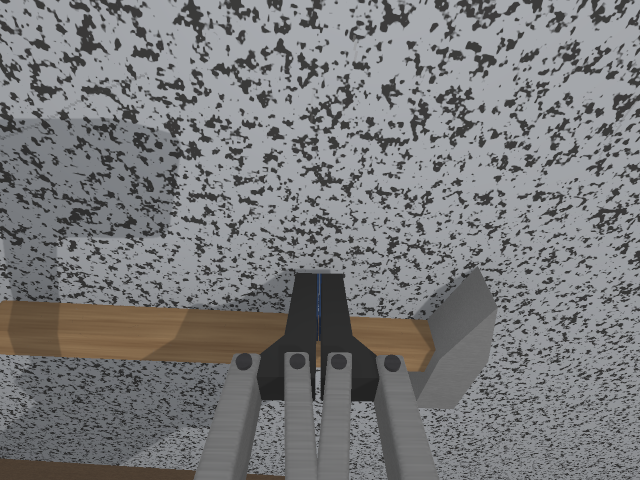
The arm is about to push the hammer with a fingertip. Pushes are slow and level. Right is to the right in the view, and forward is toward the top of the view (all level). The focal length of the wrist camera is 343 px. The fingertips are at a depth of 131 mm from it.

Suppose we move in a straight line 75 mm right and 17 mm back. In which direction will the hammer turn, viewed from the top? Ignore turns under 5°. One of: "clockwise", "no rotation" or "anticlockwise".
clockwise

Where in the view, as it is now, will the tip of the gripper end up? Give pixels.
(500, 314)

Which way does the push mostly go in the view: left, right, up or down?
right

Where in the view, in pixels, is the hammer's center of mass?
(416, 352)

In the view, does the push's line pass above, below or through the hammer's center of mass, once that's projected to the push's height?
Above it

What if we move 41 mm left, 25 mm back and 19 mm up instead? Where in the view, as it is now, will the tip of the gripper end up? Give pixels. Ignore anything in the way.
(211, 366)
